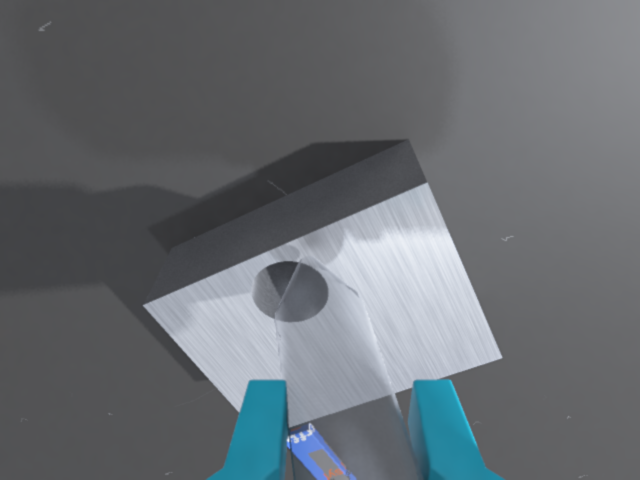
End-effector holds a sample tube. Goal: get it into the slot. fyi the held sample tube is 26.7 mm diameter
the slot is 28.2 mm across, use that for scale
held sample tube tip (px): (308, 263)
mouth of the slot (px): (290, 292)
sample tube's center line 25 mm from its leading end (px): (320, 318)
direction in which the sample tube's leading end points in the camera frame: [-0.17, -0.59, 0.79]
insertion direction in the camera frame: [0.01, -0.52, 0.85]
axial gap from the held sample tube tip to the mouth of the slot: 7.0 mm
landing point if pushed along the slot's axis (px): (308, 252)
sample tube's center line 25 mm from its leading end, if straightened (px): (305, 313)

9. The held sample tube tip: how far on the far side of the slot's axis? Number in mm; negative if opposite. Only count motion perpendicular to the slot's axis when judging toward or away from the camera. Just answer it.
-18.3

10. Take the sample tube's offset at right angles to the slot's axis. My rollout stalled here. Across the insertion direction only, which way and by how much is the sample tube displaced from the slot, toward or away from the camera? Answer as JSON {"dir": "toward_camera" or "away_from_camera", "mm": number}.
{"dir": "toward_camera", "mm": 18.3}

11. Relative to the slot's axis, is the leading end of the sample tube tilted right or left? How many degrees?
left, 10°

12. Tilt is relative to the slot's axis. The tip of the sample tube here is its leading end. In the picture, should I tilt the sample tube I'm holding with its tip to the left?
No

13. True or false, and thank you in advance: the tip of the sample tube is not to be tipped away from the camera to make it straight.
False

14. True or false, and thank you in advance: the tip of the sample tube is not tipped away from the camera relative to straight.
True
